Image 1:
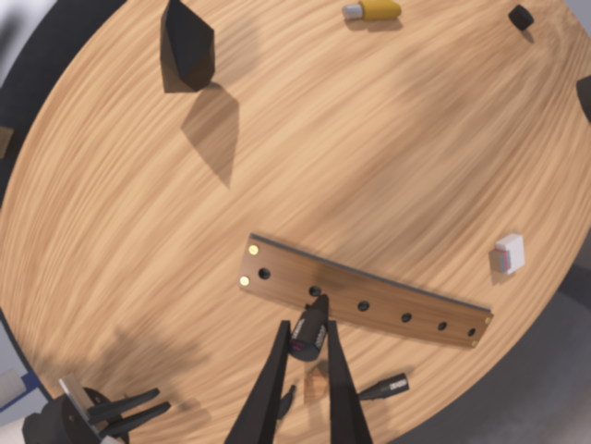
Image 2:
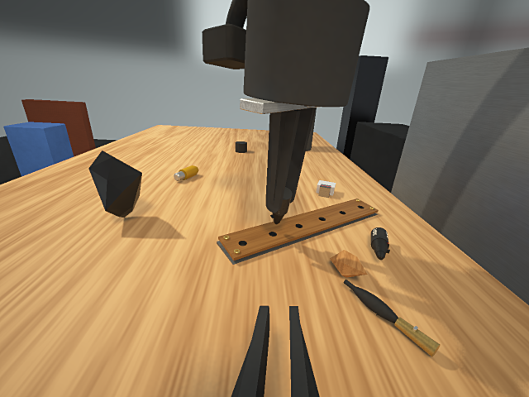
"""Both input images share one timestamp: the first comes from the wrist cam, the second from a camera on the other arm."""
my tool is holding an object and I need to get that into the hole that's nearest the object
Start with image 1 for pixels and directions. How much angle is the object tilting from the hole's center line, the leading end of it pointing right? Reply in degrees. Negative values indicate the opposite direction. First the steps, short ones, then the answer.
Leading end at (324, 295)
30 mm back along its center line: (309, 333)
If it were straight, that would be at (326, 323)
The difference has a component of 16.9 px left
At about 2.16 px/mm, that's 16.9 / 2.16 = 7.8 mm
Its tail end leans asin(7.8 / 30) = 15° that way, so its leading end points right
Final answer: 15
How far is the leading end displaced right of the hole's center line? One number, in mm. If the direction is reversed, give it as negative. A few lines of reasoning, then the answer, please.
Leading end at (324, 295), hole at (315, 291)
Gap along the axis ≈ 9.4 mm
Pushed straight in, it lands at (324, 289)
Its miss has a component of 9.4 px right
Scale that way ≈ 1.65 px/mm
Offset = 9.4 / 1.65 = 5.7 mm
Final answer: 5.7
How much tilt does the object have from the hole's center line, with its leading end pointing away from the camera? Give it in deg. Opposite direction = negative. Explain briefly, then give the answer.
Leading end at (324, 295)
30 mm back along its center line: (309, 333)
If it were straight, that would be at (326, 323)
The difference has a component of 11.2 px away from the camera
At about 1.76 px/mm, that's 11.2 / 1.76 = 6.4 mm
Its tail end leans asin(6.4 / 30) = 12° that way, so its leading end points towards the camera
Final answer: -12
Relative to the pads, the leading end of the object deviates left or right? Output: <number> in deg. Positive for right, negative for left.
15
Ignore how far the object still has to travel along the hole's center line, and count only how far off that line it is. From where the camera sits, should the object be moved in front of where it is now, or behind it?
behind
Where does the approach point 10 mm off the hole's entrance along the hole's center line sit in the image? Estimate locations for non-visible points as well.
(314, 298)
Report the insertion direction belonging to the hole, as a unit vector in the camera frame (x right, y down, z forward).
[0.09, -0.14, 0.99]
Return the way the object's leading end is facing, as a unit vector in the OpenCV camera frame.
[0.33, -0.35, 0.88]
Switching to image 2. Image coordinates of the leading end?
(276, 223)
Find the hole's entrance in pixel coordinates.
(272, 234)
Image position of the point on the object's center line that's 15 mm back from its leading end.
(278, 213)
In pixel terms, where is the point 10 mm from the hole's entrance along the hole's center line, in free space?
(273, 225)
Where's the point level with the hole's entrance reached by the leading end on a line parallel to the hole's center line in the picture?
(275, 231)
